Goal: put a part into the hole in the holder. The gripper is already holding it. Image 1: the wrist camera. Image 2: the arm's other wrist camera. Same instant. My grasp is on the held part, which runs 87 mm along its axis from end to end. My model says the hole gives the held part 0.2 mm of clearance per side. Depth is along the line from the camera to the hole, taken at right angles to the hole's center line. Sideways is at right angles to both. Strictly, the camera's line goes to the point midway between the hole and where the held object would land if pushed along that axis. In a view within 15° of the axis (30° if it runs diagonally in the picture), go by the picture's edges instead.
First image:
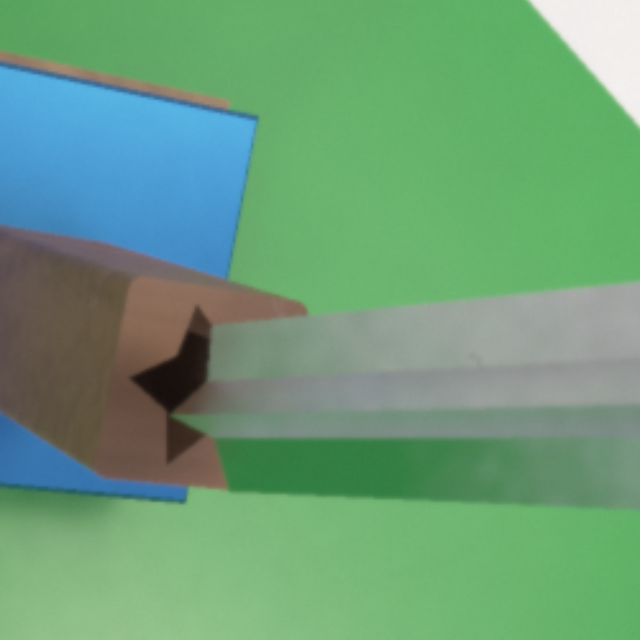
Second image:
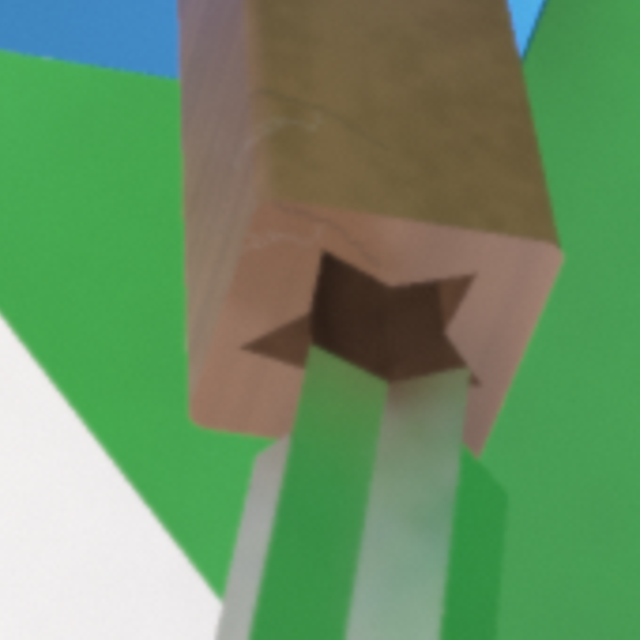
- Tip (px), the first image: (242, 404)
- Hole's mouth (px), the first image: (204, 387)
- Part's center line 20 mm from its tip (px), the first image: (372, 400)
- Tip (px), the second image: (383, 442)
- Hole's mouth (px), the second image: (371, 338)
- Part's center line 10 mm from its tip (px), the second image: (364, 558)
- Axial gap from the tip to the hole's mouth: 8.4 mm
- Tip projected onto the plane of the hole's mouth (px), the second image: (372, 339)
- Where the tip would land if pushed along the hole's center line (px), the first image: (203, 387)
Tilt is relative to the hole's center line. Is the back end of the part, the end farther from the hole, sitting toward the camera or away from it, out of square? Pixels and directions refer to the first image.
Away from it
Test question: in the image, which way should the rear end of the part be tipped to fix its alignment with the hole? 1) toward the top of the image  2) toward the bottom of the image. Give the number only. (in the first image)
2
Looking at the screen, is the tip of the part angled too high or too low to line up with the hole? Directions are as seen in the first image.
Too low
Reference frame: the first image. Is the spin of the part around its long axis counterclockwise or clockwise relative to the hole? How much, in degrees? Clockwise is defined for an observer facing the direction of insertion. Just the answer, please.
12° counterclockwise
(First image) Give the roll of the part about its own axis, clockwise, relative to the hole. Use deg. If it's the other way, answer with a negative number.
-12
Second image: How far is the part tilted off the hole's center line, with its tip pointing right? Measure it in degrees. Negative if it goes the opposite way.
11
